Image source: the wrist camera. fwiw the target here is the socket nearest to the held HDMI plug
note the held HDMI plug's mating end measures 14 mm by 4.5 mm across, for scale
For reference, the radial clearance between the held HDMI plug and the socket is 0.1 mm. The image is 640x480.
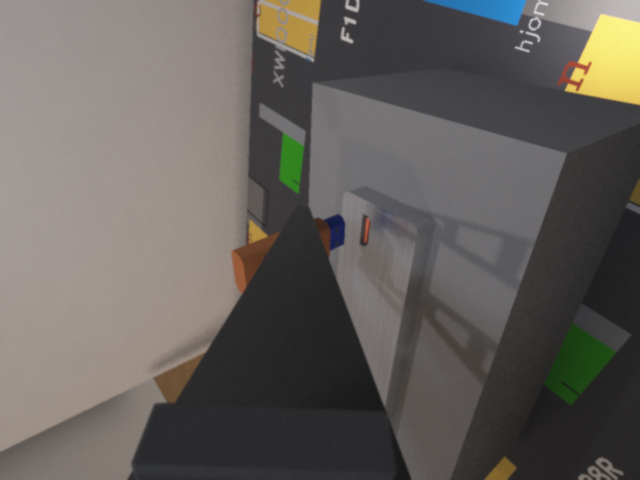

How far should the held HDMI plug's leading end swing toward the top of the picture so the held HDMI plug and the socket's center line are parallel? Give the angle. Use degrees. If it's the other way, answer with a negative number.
-1
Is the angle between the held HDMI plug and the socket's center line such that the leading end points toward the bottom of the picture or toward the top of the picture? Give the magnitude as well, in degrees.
Up, 1°
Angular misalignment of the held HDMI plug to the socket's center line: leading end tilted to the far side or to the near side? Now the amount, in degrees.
Near side, 5°
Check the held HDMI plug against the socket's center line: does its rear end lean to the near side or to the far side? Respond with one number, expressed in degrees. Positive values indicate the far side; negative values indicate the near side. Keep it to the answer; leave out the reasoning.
5
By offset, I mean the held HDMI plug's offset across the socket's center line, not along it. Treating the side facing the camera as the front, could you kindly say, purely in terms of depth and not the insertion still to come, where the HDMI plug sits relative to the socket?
Behind it
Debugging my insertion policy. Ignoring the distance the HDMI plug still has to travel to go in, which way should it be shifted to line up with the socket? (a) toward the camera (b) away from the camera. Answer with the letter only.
a
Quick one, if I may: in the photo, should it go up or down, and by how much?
Down, 3 mm
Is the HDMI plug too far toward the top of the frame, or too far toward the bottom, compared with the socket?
Too far toward the top
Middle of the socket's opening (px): [365, 231]
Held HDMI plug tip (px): [341, 231]
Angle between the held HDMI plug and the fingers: 53°
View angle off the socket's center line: 49°
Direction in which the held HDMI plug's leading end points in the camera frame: [0.80, -0.34, 0.49]
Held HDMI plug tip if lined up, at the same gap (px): [346, 238]
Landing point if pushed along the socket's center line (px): [360, 223]
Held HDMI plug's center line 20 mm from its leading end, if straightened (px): [301, 246]
